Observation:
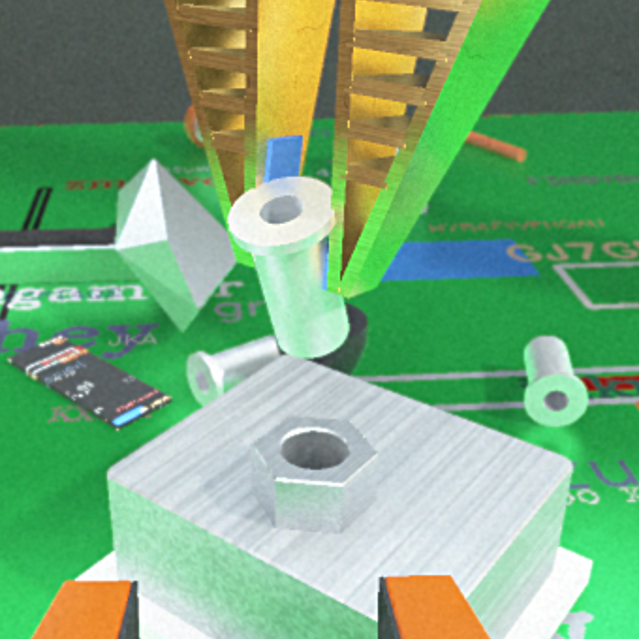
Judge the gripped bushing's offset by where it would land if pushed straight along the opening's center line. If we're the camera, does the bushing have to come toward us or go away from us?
away from us
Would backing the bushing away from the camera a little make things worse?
No
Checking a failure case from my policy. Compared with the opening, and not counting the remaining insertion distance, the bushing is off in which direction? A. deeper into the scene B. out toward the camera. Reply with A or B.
B
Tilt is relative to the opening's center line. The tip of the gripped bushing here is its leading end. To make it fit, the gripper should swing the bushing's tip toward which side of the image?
Left
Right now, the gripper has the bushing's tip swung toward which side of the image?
Right
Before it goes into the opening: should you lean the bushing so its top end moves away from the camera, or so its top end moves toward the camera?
away
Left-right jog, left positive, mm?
-0.9 mm
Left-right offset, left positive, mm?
0.9 mm
